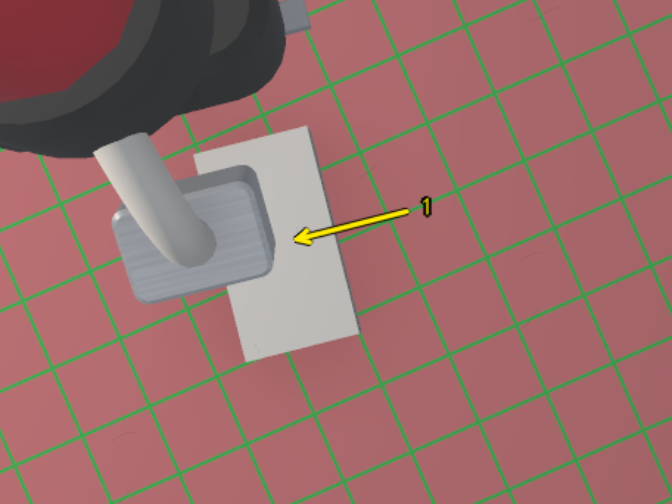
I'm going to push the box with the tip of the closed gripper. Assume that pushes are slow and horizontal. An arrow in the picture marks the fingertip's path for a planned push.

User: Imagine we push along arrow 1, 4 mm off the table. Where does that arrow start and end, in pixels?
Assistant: From (406, 211) to (296, 239)

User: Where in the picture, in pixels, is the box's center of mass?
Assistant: (279, 244)

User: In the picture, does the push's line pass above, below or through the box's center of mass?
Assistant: Through it

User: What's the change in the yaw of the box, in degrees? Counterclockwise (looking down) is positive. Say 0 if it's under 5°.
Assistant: 0
